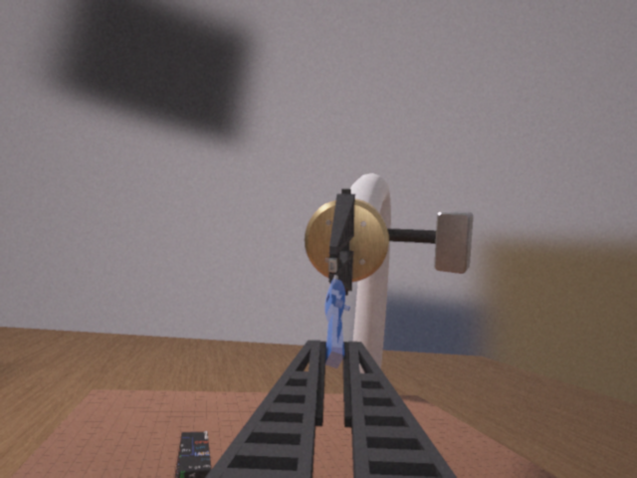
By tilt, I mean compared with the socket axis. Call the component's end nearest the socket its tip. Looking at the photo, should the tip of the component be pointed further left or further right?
It should be pointed further right.
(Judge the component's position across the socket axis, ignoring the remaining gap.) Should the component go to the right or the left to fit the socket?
It should go to the left.
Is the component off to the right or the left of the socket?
It's off to the right.
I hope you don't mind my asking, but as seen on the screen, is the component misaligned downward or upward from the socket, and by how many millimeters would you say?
Downward, 2 mm
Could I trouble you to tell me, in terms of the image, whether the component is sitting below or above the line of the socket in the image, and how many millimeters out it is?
Below, 2 mm
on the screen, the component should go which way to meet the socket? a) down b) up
b
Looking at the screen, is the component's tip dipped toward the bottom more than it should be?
No
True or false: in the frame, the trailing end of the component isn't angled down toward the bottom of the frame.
False
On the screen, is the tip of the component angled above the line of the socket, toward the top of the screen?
Yes
